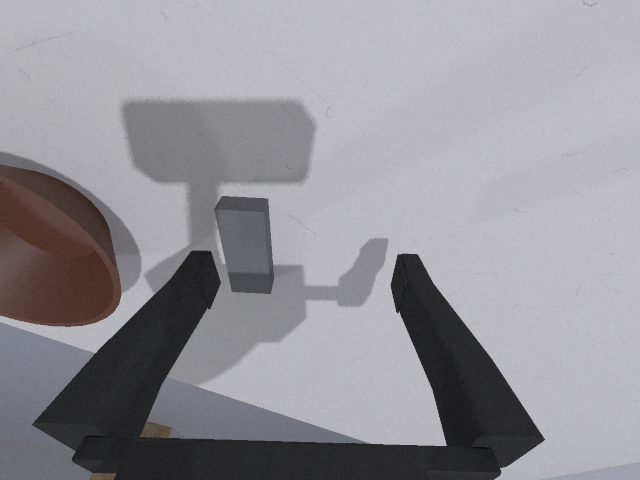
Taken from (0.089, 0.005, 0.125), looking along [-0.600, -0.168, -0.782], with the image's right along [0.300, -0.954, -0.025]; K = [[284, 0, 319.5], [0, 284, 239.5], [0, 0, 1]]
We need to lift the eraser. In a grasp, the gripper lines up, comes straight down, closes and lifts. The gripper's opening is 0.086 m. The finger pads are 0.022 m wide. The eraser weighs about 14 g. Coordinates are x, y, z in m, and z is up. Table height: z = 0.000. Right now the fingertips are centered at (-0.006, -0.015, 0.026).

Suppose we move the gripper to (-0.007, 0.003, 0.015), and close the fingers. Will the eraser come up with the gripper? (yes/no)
no

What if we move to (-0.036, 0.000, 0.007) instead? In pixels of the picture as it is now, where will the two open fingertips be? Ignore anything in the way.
(197, 273) and (342, 276)

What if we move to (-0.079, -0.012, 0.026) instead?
(202, 343) and (337, 346)
